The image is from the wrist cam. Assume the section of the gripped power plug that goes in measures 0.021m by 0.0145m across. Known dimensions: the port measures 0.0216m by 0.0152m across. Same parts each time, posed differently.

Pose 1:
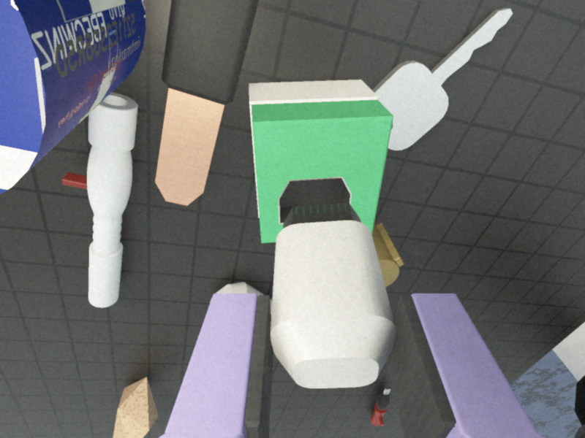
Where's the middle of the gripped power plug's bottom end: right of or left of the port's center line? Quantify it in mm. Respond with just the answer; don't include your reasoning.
left, 0.1 mm
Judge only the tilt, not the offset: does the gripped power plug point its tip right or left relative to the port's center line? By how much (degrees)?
right, 7°
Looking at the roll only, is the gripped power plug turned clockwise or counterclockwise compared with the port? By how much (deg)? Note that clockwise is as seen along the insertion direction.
counterclockwise, 5°
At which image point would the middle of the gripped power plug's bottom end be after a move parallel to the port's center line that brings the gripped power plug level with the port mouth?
(314, 201)
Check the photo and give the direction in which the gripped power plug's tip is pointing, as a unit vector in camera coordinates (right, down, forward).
[0.00, -0.64, 0.77]

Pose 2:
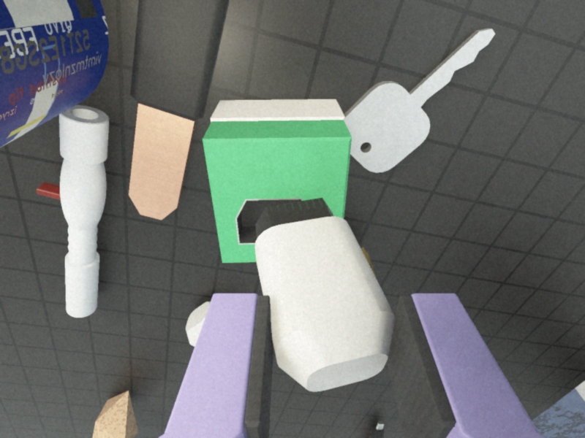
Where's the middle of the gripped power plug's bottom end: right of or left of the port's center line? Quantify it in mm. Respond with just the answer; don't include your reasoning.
right, 5.5 mm
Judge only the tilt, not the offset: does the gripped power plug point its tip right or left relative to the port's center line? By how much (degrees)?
left, 12°
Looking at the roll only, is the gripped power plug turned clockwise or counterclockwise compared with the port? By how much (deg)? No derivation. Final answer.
counterclockwise, 1°
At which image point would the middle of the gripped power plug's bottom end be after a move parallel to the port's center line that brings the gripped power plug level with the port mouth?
(293, 209)
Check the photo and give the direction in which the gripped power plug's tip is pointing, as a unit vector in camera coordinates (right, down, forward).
[-0.24, -0.67, 0.70]

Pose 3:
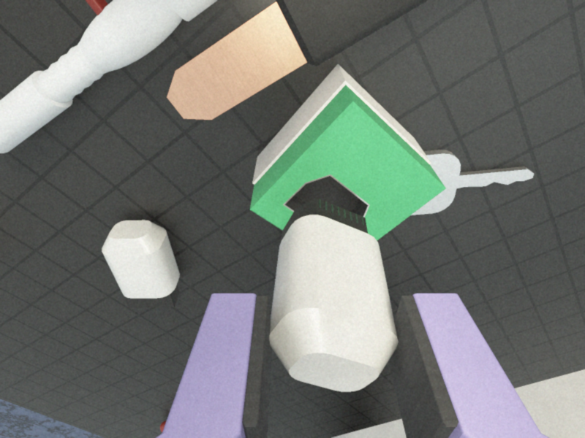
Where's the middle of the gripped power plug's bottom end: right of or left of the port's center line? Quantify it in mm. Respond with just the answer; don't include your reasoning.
left, 1.4 mm
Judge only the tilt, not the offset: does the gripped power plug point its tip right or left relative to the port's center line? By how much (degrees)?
right, 3°
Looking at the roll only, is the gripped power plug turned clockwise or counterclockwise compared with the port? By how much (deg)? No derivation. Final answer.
counterclockwise, 16°
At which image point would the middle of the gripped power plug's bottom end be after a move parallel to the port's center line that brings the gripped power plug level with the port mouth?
(326, 212)
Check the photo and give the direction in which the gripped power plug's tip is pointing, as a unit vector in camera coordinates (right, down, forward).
[0.05, -0.64, 0.77]

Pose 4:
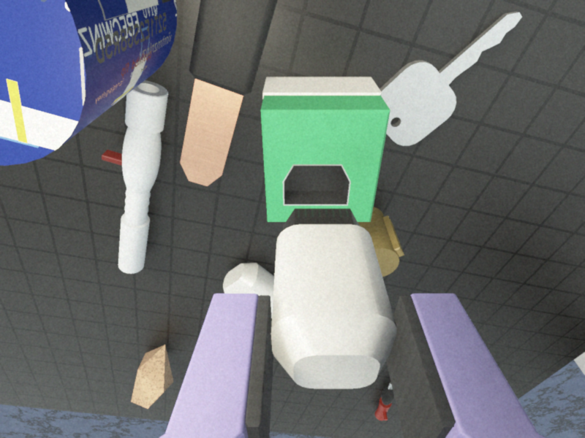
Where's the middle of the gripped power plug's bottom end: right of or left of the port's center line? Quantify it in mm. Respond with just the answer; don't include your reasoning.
0.0 mm
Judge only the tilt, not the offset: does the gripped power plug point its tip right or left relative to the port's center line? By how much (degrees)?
0°
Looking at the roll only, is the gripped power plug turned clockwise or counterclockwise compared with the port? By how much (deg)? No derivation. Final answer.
0°
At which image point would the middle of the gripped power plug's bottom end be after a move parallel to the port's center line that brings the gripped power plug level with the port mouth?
(316, 185)
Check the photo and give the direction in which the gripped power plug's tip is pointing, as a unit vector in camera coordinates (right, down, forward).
[0.00, -0.60, 0.80]

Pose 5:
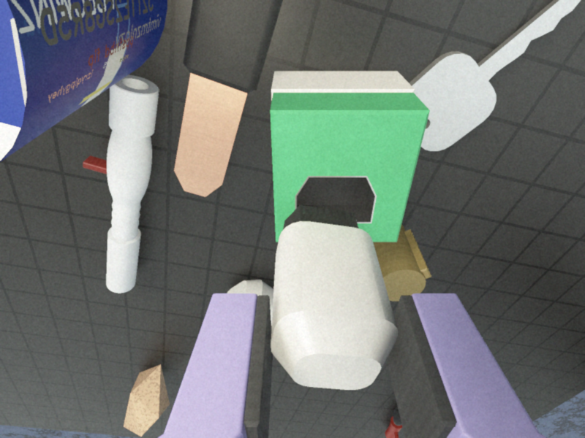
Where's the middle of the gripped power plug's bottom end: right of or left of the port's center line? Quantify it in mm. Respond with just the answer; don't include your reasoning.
left, 4.9 mm
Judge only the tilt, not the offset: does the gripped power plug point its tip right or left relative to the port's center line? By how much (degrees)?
0°
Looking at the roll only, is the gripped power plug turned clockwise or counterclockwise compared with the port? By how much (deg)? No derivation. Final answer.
clockwise, 10°
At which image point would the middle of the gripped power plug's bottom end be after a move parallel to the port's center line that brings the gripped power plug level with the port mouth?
(320, 218)
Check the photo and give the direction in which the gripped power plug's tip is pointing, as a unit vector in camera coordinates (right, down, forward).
[0.00, -0.61, 0.80]

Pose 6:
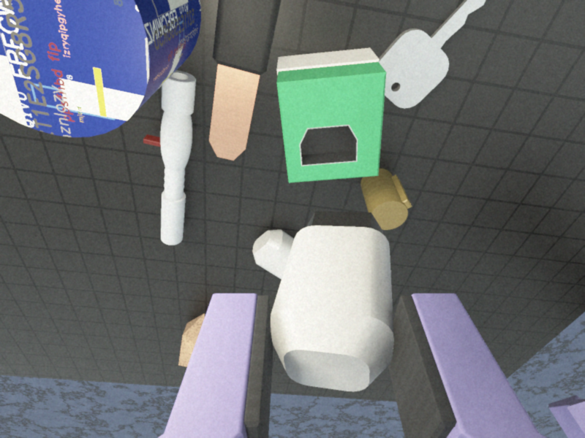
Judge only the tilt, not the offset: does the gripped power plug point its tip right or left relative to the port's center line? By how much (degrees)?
right, 11°
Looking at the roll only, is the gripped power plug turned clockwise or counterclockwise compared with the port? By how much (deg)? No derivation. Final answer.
counterclockwise, 1°
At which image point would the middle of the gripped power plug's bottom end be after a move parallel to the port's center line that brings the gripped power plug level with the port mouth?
(328, 150)
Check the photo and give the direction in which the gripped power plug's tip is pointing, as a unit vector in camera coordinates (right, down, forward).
[0.20, -0.57, 0.80]

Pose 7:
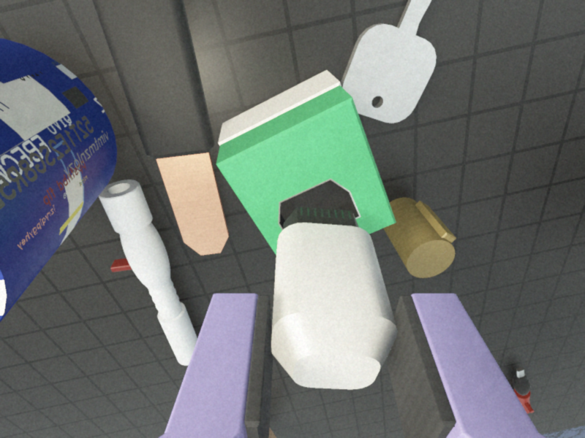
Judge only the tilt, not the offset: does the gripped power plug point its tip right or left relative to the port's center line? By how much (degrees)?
right, 7°
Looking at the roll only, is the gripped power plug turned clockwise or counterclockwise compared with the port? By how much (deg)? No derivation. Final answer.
clockwise, 30°
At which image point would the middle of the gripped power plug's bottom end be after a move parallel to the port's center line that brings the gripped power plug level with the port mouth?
(318, 219)
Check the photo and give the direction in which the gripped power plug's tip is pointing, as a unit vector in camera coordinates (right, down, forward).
[0.00, -0.60, 0.80]

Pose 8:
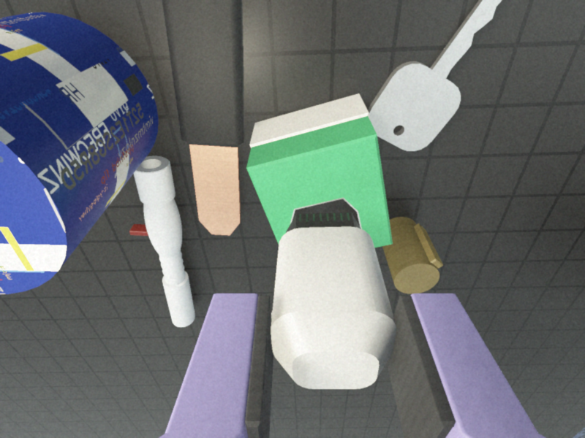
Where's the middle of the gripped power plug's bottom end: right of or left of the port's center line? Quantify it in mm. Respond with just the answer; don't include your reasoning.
left, 0.6 mm
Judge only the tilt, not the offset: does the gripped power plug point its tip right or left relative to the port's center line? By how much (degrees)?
right, 1°
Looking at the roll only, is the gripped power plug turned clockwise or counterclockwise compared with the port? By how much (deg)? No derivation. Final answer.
clockwise, 13°
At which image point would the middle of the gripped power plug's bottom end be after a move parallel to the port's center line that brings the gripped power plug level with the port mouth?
(320, 208)
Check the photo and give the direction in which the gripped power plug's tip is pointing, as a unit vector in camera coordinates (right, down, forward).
[0.02, -0.56, 0.83]
